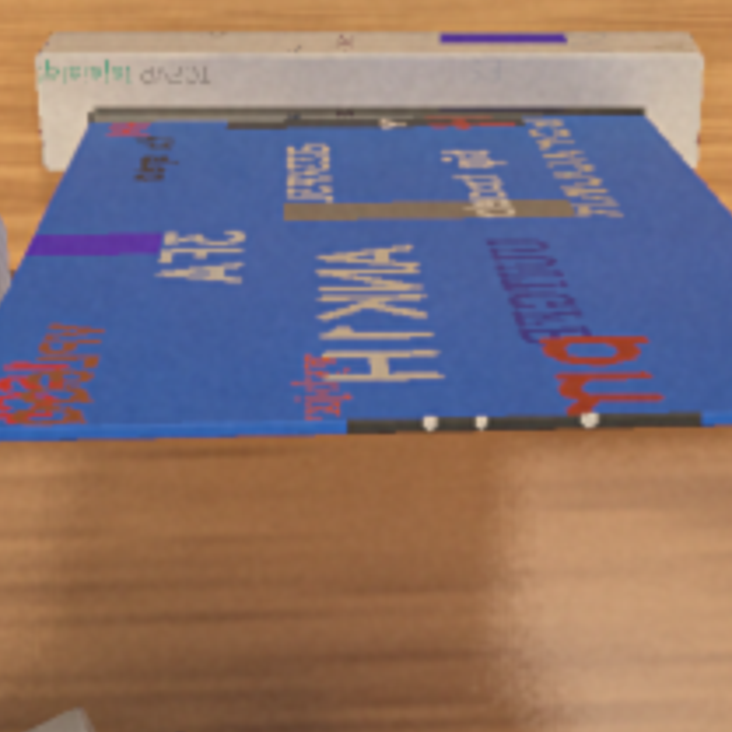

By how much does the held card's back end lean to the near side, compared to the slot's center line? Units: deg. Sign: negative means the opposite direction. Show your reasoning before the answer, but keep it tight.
Tip at (369, 122)
50 mm back along its center line: (394, 257)
If it were straight, that would be at (356, 315)
The difference has a component of 59.0 px to the near side
At about 12.68 px/mm, that's 59.0 / 12.68 = 4.7 mm
Its back end leans asin(4.7 / 50) = 5° that way, so its tip points to the far side
Answer: 5
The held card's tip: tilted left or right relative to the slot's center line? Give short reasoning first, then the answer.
Tip at (369, 122)
50 mm back along its center line: (394, 257)
If it were straight, that would be at (356, 315)
The difference has a component of 34.0 px right
At about 13.6 px/mm, that's 34.0 / 13.6 = 2.5 mm
Its back end leans asin(2.5 / 50) = 3° that way, so its tip points left
Answer: left
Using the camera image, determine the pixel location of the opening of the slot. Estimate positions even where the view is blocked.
(369, 113)
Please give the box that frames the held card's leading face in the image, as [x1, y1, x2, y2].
[103, 114, 631, 131]
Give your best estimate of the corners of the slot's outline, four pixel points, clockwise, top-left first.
(103, 107), (636, 107), (635, 120), (104, 120)
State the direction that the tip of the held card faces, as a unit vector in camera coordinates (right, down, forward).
[-0.06, -0.30, 0.95]
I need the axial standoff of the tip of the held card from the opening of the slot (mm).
2.9
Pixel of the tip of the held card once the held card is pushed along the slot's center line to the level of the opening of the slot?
(369, 114)
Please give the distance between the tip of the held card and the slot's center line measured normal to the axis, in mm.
0.1
